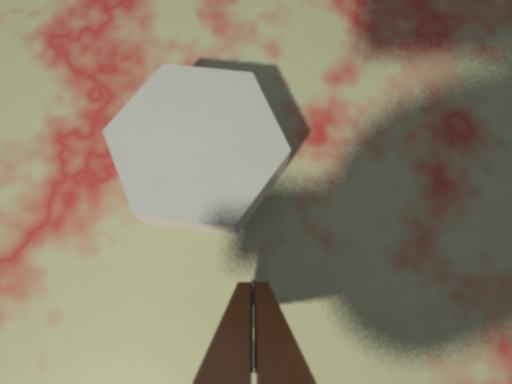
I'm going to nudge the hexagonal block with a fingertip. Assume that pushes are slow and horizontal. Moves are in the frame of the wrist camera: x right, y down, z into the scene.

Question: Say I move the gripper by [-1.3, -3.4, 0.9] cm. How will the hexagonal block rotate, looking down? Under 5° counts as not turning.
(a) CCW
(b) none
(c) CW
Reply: b

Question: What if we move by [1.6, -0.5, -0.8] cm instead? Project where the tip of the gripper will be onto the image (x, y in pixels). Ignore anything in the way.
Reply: [304, 290]

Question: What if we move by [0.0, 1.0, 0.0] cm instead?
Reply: [253, 330]
